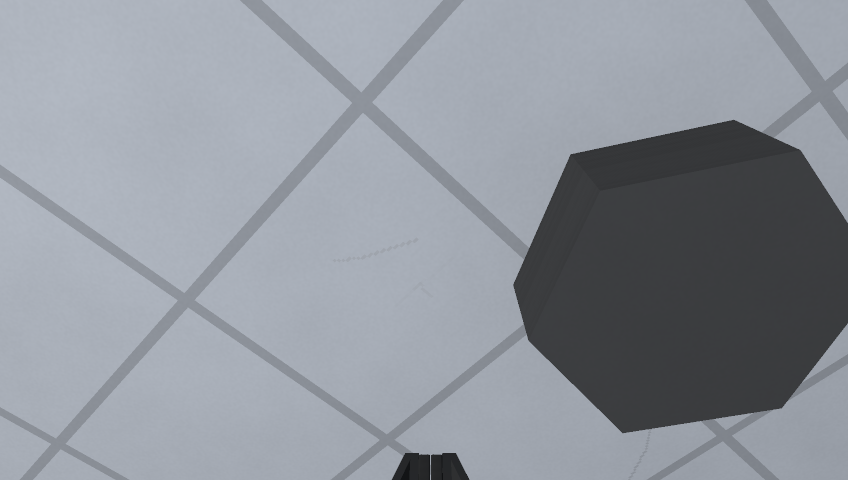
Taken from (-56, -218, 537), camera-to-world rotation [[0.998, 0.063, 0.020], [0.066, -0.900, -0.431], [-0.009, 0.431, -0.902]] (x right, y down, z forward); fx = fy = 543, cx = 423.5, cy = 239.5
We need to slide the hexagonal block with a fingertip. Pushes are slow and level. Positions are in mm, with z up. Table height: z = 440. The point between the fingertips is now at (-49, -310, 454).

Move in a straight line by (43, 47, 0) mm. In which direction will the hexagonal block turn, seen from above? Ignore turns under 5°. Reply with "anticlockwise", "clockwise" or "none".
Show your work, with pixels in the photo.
The push goes from (430, 467) to (696, 286).
In the photo, it goes mostly right.
The center of mass is at (676, 281). Projected to the push's height, it's at (688, 295).
The push's line passes through the center of mass.
Pushing right, through the center of mass, slides it with almost no turn.
Answer: none

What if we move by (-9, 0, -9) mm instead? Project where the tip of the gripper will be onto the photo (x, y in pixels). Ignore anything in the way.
(389, 432)

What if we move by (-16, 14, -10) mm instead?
(359, 377)
